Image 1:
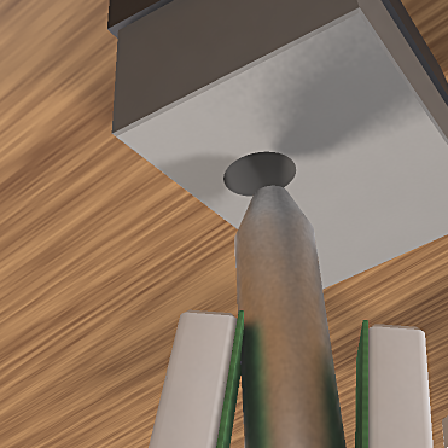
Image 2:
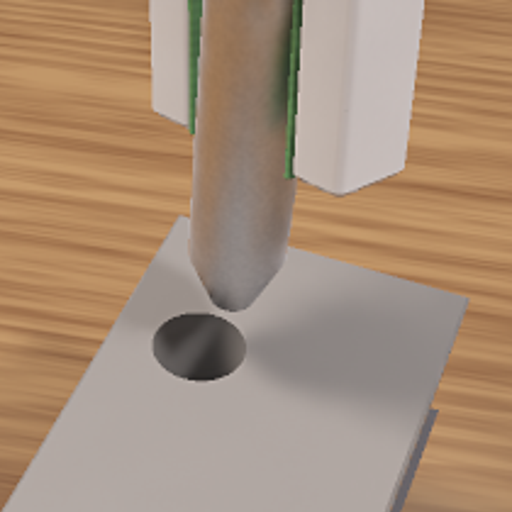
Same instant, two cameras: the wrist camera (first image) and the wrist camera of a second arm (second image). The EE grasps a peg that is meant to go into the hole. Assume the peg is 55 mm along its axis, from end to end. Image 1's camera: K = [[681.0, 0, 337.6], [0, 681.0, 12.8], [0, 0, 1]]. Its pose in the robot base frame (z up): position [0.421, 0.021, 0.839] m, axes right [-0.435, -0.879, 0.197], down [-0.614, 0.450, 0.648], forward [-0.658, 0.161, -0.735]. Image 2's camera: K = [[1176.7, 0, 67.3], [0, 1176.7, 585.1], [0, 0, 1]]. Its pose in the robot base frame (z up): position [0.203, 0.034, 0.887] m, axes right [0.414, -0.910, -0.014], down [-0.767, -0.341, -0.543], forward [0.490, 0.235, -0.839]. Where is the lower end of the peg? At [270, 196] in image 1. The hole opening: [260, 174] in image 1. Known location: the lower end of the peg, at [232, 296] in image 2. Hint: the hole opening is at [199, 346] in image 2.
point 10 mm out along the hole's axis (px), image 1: [266, 220]
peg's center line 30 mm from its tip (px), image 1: [287, 371]
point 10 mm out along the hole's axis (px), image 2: [204, 295]
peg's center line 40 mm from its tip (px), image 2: [260, 27]
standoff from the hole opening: 8.1 mm
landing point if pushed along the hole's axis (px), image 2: [226, 337]
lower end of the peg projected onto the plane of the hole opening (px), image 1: [265, 159]
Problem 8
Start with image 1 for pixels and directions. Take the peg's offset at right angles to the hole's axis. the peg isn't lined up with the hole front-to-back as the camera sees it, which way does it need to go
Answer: back, away from the camera
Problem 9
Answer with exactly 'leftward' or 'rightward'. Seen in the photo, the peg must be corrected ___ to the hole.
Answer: leftward
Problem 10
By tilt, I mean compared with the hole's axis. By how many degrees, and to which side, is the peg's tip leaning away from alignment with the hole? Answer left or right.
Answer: 2 degrees, right
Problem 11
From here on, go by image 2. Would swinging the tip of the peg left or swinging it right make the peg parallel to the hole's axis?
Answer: left
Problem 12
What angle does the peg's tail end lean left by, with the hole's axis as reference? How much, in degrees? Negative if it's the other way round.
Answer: 2
